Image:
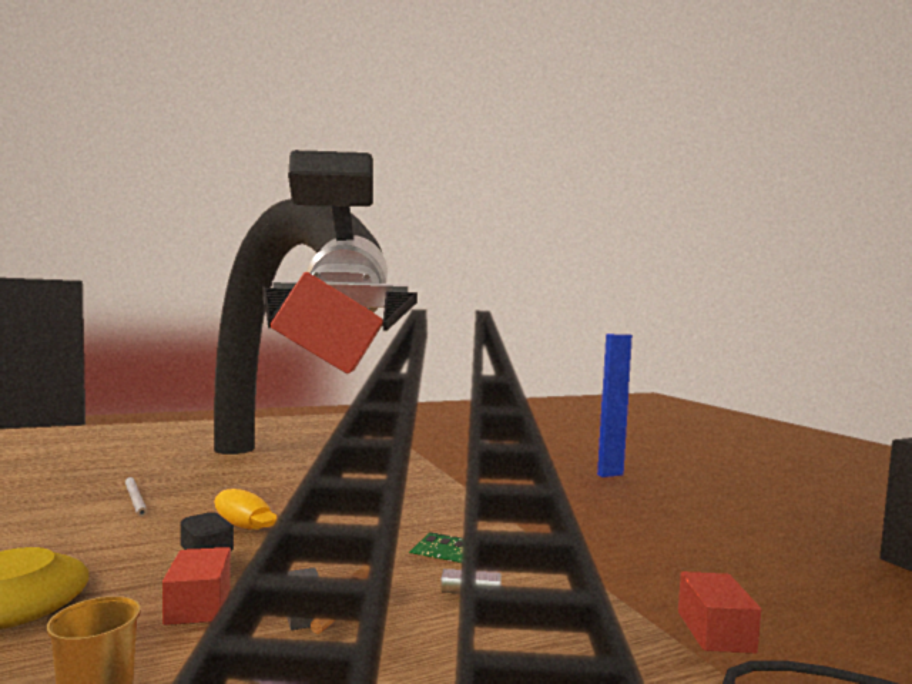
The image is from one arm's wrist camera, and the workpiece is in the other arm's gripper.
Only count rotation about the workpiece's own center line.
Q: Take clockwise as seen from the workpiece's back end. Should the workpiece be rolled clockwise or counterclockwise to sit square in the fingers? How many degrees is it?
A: 31 degrees clockwise
